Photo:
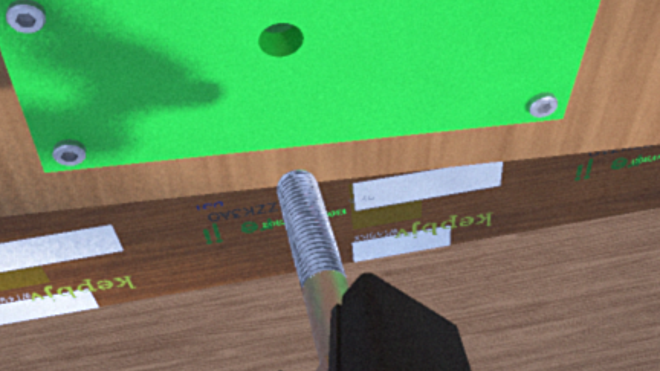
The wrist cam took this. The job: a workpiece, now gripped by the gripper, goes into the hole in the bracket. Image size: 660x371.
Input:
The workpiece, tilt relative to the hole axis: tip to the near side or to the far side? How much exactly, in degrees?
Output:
far side, 15 degrees
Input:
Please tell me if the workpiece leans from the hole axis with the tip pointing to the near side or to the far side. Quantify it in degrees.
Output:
far side, 15 degrees
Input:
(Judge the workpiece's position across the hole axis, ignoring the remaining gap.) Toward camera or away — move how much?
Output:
3 mm toward the camera.
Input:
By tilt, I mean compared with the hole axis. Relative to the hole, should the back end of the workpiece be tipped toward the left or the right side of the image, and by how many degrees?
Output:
Toward the left side, 4 degrees
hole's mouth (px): (281, 40)
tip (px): (296, 185)
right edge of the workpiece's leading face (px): (316, 181)
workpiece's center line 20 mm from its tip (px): (322, 276)
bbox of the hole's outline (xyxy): [258, 22, 303, 57]
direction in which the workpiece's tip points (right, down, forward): [-0.22, -0.53, 0.82]
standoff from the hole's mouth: 28 mm
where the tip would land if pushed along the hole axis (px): (275, 55)
